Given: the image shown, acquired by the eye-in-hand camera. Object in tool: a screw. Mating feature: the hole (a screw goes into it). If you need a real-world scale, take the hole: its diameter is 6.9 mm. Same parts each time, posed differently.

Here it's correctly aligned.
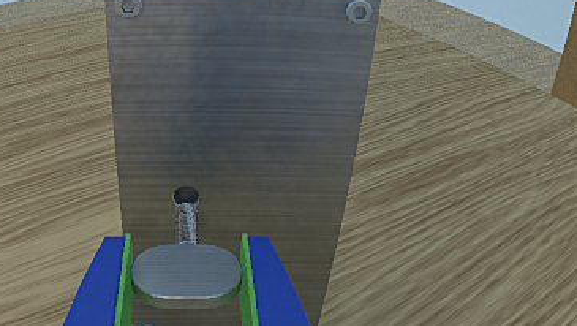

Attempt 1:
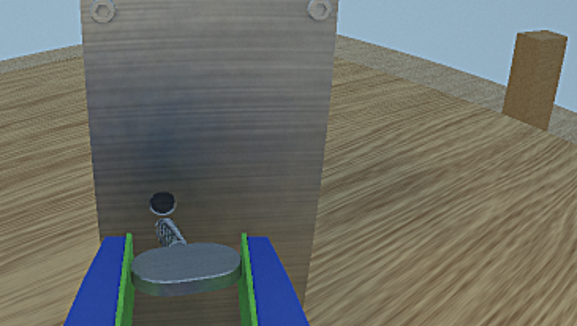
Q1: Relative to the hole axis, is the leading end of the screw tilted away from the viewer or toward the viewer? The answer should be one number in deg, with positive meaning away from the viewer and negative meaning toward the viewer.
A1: +8.4
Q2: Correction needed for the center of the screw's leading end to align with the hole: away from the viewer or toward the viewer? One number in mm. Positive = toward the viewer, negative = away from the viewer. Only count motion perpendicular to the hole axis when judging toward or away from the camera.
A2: +3.3
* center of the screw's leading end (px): (165,227)
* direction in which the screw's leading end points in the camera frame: [-0.23, -0.39, 0.89]

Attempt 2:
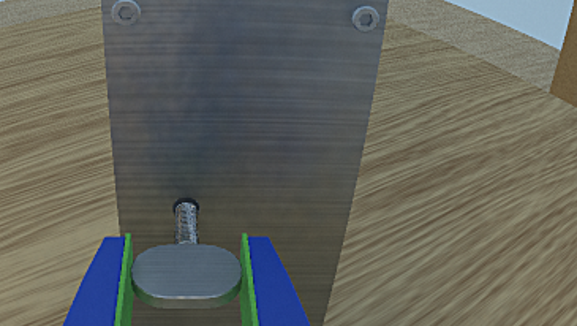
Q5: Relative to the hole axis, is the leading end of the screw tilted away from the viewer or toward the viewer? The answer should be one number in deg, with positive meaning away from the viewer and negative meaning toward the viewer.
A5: +0.3
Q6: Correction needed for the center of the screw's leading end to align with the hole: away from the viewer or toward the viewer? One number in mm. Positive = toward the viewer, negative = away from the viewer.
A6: -0.1
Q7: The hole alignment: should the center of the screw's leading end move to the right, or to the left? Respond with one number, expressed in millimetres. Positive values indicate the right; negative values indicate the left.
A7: 0.0
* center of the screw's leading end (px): (186,210)
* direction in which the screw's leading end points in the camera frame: [0.00, -0.63, 0.77]

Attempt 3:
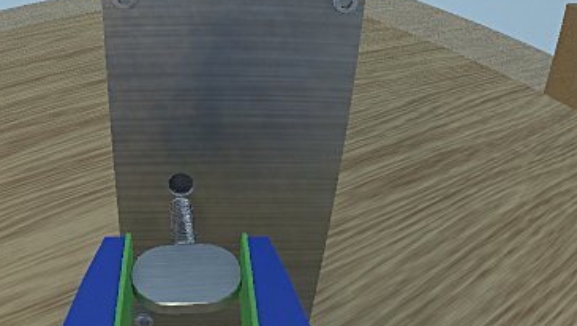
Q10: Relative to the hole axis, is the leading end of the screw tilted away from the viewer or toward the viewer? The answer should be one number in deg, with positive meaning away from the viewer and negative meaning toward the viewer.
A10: -7.1
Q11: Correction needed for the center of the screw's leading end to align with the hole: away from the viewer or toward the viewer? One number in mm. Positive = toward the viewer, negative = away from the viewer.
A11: -1.3
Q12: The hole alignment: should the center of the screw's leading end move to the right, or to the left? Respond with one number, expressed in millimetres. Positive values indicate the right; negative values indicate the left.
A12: 0.0
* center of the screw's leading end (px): (181,205)
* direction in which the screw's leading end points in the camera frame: [-0.06, -0.71, 0.70]
